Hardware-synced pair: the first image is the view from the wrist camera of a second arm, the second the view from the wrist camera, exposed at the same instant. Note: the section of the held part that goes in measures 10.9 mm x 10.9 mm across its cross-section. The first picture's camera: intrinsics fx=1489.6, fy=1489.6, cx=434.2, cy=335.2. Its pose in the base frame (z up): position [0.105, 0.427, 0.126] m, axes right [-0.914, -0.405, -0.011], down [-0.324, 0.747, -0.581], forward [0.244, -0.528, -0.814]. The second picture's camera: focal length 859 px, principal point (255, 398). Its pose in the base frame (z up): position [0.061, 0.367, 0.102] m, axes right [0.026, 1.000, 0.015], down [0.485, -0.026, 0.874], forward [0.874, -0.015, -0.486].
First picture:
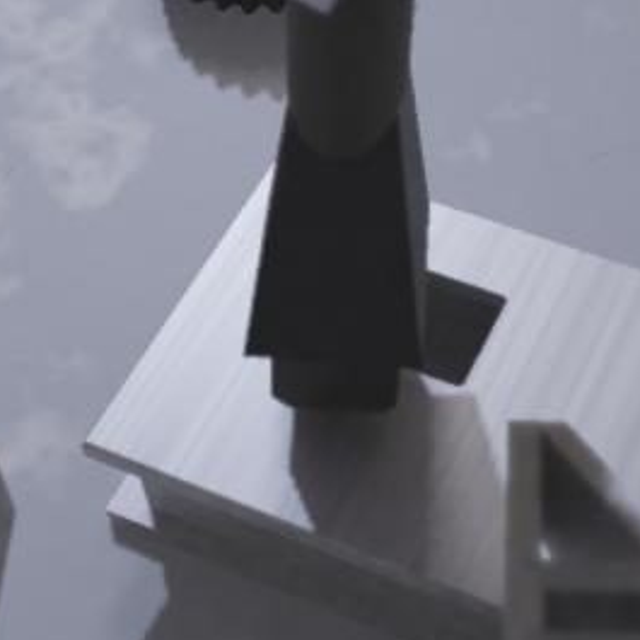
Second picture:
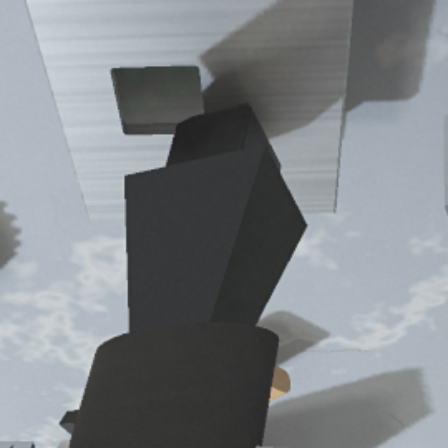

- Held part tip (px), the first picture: (337, 373)
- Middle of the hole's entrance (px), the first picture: (430, 322)
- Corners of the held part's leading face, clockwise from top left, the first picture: (293, 335), (389, 341), (384, 414), (284, 407)
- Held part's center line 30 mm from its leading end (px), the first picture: (347, 105)
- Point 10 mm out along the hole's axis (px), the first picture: (428, 254)
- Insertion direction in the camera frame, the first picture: [0.01, 0.58, 0.81]
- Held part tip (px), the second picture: (232, 134)
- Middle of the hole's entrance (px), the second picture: (159, 101)
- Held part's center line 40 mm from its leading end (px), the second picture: (174, 388)
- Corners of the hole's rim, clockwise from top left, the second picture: (109, 67), (199, 65), (206, 133), (123, 135)
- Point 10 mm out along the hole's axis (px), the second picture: (156, 158)
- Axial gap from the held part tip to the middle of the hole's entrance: 1.1 mm
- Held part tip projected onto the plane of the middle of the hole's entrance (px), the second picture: (232, 128)
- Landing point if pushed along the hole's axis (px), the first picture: (338, 380)
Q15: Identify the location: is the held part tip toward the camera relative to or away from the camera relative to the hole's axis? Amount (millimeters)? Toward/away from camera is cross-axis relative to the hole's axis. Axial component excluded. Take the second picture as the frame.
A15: Away, 3.9 mm
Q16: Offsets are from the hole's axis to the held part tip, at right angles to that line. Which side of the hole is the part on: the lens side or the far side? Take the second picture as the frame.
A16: the far side
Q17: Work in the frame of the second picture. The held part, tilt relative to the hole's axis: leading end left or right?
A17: Right
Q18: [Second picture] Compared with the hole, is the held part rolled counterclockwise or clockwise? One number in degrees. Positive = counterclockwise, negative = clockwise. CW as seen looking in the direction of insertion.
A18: +22
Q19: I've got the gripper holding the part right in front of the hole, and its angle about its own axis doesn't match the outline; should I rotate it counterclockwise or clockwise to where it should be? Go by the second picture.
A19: Rotate it 22° clockwise.
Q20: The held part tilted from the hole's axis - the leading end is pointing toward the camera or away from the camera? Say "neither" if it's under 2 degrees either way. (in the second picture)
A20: neither
